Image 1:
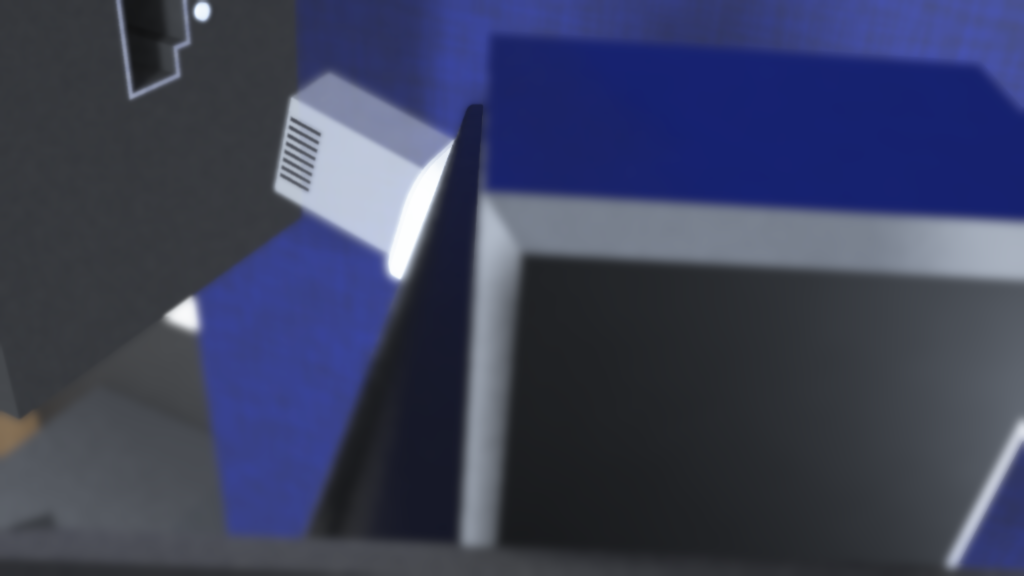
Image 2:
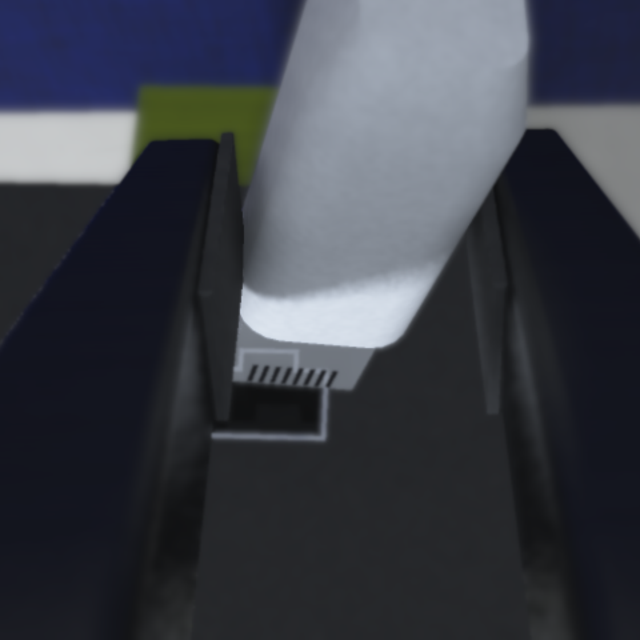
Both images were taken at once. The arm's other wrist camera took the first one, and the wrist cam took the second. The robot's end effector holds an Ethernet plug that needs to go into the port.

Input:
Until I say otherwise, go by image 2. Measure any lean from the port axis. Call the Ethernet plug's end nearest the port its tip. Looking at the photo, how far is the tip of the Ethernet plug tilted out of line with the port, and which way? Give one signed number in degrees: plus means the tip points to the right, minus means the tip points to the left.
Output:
-15°
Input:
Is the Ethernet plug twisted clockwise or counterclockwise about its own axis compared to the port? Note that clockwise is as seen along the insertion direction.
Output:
Counterclockwise
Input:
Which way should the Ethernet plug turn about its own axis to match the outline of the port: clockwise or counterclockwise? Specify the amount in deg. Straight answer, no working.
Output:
Clockwise, 3 degrees
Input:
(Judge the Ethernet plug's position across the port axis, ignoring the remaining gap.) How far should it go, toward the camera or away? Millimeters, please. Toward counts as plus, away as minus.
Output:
-4.7 mm
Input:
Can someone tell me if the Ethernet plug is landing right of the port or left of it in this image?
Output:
It's landing right of it.
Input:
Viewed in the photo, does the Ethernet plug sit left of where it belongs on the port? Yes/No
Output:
No
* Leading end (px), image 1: (299, 130)
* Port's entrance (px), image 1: (148, 31)
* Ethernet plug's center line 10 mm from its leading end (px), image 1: (383, 177)
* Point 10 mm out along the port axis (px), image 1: (223, 52)
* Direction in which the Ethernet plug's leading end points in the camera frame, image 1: [-0.87, -0.48, 0.13]
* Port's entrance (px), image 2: (265, 402)
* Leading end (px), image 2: (287, 352)
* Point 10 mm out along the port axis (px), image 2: (257, 365)
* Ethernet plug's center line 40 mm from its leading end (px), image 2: (403, 89)
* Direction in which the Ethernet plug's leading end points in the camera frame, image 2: [-0.22, 0.48, 0.85]
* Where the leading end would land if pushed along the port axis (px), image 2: (302, 438)
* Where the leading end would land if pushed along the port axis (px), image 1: (127, 78)
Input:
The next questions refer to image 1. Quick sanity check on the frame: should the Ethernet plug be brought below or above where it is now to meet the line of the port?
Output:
Above
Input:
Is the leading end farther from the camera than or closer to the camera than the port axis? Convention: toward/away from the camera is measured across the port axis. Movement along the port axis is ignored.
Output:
Closer
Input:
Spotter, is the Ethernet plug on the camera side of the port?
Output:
Yes
